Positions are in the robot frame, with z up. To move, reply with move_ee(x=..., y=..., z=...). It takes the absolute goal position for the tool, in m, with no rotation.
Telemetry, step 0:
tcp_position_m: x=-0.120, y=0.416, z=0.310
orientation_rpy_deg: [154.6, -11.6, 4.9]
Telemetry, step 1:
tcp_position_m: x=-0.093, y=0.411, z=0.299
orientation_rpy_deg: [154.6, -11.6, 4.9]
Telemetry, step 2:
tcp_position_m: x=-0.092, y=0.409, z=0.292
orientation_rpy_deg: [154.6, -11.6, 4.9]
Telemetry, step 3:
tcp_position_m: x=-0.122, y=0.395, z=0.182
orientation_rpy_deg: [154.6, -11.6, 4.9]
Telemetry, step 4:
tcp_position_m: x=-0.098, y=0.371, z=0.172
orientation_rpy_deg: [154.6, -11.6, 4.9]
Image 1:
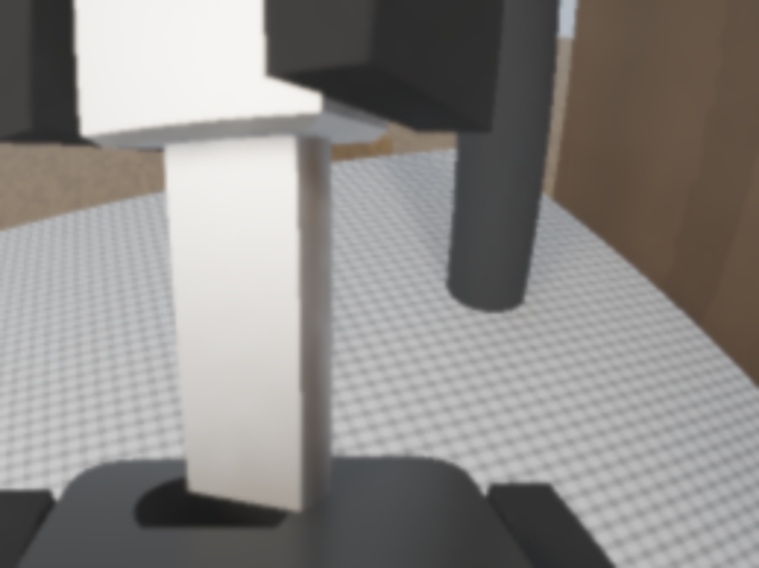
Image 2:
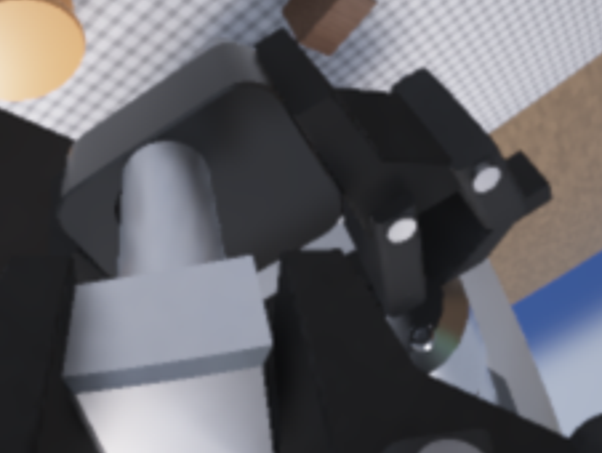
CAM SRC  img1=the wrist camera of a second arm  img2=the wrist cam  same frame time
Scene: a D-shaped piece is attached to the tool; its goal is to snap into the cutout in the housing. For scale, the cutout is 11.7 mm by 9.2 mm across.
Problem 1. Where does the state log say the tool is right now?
x=-0.098, y=0.371, z=0.172

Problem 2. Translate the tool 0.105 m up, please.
move_ee(x=-0.098, y=0.371, z=0.277)
